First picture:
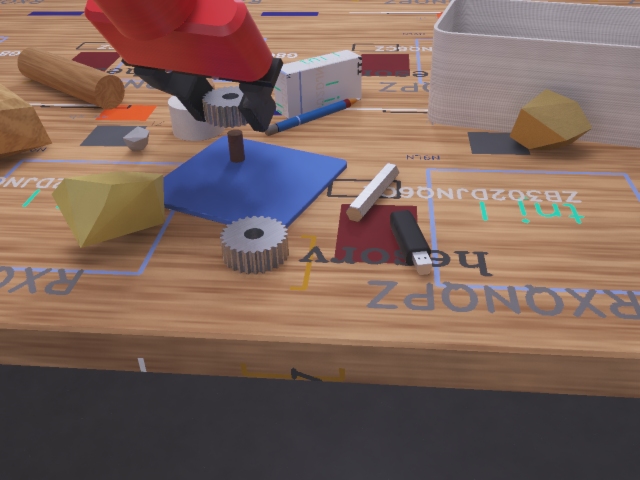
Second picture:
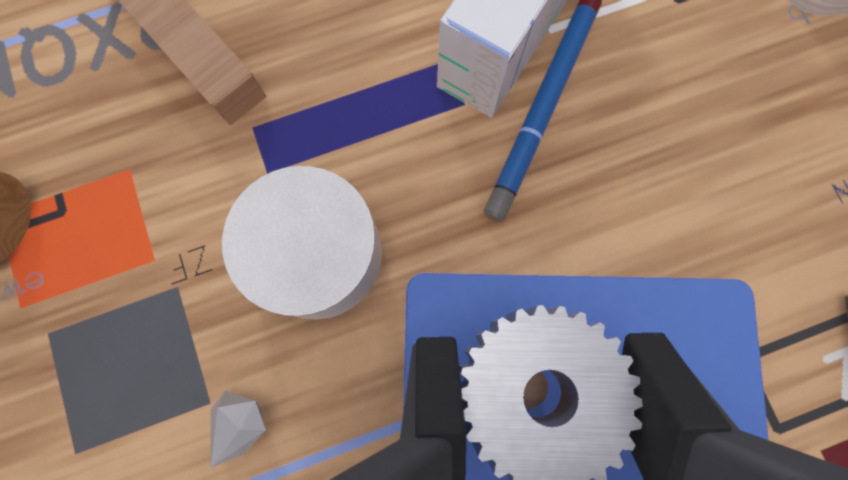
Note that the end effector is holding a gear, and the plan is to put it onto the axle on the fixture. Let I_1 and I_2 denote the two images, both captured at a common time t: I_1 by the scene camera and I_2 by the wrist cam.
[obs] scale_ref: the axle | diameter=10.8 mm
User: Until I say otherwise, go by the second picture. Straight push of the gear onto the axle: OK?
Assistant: Yes. It's lined up and straight, so guide it straight on.
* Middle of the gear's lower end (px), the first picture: [232, 116]
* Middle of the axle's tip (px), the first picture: [234, 132]
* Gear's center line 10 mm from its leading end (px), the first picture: [231, 102]
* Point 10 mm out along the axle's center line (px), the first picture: [233, 119]
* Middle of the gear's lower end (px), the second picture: [536, 391]
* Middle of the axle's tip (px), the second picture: [527, 386]
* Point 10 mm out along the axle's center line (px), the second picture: [535, 390]
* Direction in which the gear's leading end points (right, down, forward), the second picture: [0.00, 0.19, 0.98]
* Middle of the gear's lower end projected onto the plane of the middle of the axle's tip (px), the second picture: [526, 387]
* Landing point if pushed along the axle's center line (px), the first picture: [234, 132]

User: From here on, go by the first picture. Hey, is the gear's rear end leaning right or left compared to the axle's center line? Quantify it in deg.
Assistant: 0 deg
